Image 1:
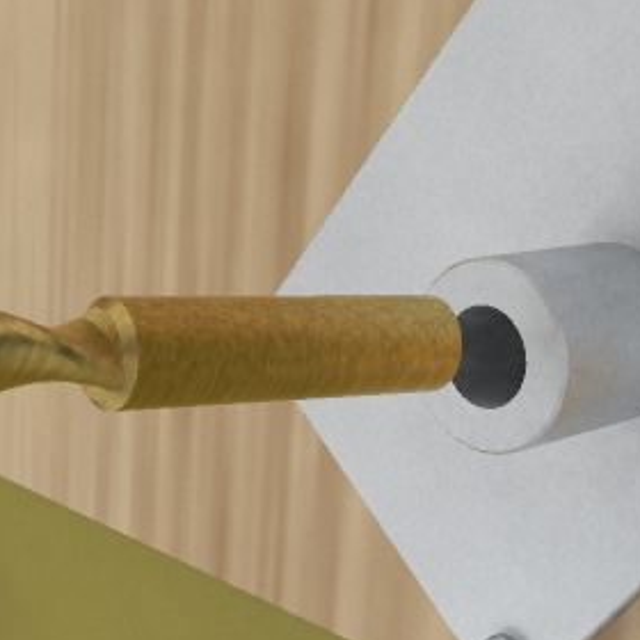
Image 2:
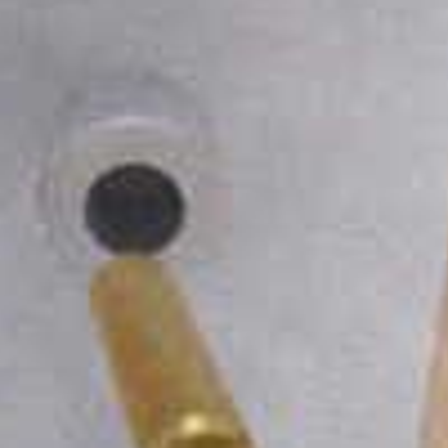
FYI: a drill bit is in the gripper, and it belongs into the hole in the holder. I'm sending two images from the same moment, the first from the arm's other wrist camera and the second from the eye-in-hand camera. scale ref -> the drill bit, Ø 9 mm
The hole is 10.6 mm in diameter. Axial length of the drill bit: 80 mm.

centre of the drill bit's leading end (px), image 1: (435,343)
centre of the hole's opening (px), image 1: (484,357)
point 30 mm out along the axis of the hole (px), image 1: (263,401)
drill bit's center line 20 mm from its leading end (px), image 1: (262,348)
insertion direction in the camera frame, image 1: [0.66, -0.12, 0.74]
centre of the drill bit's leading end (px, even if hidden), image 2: (132,291)
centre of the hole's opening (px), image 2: (134,211)
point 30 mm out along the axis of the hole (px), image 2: (141,327)
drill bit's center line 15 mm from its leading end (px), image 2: (157,356)
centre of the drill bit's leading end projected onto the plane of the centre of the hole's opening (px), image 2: (130,251)
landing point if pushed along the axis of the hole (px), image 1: (510,329)

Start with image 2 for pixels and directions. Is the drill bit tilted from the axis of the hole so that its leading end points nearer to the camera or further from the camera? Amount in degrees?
1 degree nearer

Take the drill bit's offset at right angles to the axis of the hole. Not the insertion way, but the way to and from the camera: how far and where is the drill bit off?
4 mm too far from the camera

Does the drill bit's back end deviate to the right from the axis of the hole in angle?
yes

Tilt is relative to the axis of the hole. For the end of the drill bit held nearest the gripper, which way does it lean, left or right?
right
